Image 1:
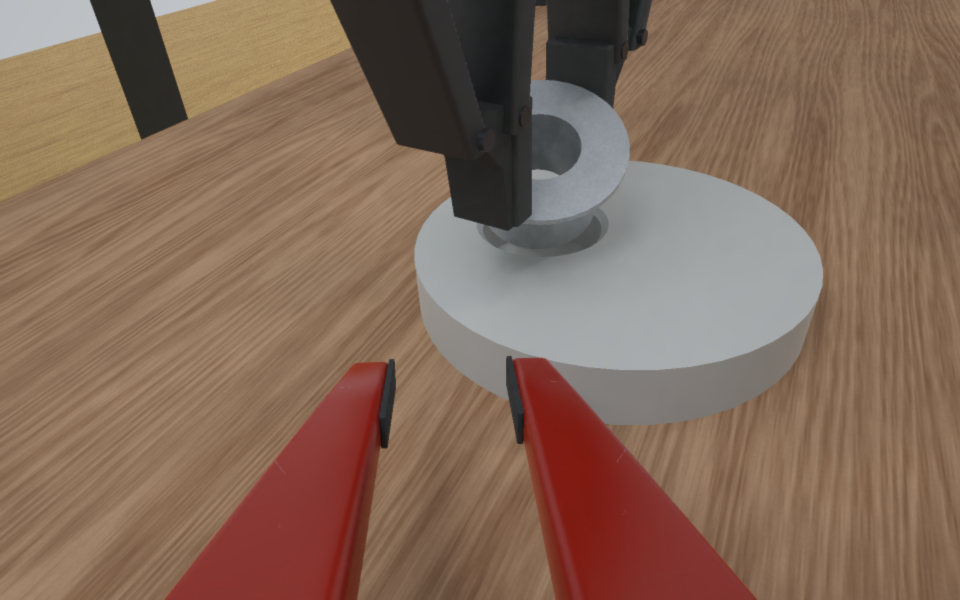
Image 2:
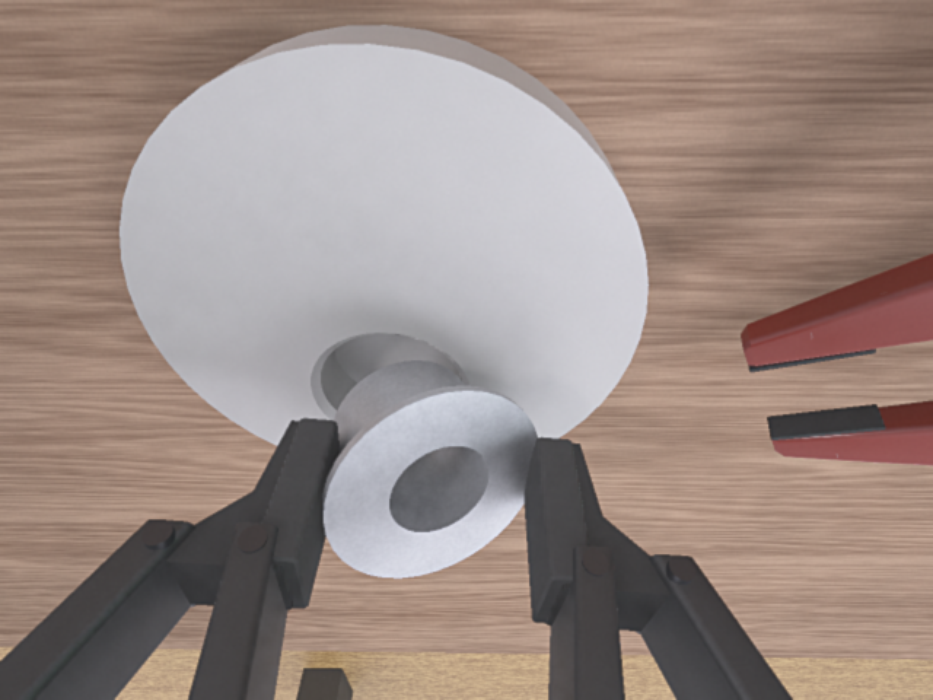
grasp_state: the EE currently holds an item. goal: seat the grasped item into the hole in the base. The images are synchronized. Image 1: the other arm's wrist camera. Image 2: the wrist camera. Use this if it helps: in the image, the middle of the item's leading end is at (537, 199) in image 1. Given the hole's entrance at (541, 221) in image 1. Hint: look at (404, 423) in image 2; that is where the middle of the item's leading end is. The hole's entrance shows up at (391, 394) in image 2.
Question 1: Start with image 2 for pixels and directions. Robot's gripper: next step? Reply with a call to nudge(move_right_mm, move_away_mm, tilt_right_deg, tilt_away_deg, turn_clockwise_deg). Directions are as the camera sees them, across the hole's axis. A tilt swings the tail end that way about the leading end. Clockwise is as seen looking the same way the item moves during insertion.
nudge(-4.5, 1.3, -22, 18, 0)
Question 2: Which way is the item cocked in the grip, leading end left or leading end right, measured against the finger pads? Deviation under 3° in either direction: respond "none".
Left
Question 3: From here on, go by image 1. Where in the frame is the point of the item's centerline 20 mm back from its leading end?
(539, 156)
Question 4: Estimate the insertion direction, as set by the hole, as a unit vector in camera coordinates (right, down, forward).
[0.05, 0.82, 0.58]
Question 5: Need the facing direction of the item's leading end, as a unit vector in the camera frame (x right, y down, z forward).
[0.06, 0.44, 0.89]
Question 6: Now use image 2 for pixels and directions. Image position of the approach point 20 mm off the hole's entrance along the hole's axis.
(379, 457)
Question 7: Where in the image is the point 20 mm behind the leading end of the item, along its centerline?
(433, 475)
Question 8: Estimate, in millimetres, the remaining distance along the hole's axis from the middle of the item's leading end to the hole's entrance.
10.2 mm
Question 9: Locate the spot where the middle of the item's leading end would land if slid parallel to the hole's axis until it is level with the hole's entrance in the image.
(409, 393)
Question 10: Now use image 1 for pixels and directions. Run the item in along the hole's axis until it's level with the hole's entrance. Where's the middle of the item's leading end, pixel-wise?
(537, 228)
